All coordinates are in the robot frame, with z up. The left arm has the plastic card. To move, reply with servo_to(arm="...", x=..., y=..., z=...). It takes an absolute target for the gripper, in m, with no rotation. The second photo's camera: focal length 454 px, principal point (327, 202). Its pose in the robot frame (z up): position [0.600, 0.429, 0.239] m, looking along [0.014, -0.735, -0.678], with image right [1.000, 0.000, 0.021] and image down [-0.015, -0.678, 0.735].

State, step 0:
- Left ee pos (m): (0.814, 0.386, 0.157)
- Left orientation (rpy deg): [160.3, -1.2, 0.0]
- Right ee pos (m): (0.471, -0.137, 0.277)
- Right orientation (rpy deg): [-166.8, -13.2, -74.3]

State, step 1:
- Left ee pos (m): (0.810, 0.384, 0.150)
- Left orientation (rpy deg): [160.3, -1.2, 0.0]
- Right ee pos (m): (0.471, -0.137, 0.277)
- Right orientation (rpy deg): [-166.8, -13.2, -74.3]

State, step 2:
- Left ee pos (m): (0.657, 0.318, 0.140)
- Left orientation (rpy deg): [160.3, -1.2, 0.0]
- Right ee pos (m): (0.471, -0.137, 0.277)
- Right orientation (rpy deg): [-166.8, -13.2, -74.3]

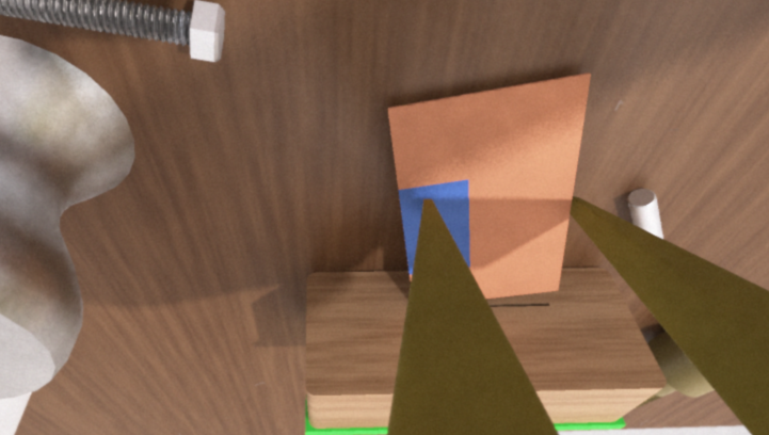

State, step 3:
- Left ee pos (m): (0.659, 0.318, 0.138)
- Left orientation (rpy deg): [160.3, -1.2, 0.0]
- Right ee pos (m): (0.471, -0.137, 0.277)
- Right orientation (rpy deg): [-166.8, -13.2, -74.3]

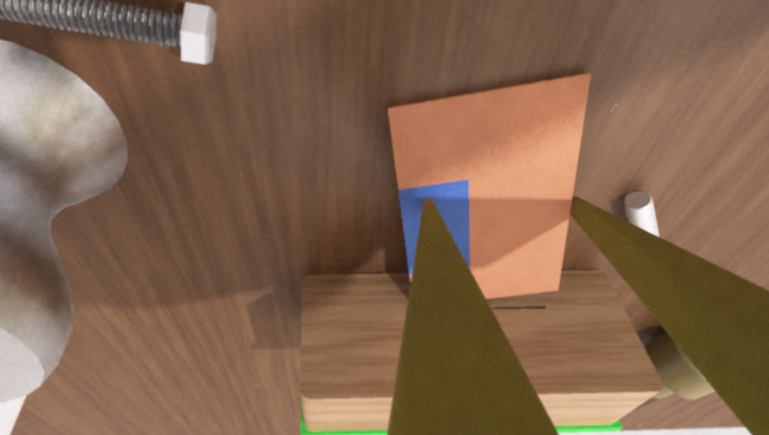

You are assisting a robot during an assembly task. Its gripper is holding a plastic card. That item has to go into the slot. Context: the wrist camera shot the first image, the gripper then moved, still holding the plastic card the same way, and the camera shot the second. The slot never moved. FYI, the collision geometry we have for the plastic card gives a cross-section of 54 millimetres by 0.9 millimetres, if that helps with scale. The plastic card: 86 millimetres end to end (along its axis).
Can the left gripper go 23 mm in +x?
servo_to(arm="left", x=0.682, y=0.318, z=0.138)

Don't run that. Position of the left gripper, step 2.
(0.657, 0.318, 0.140)
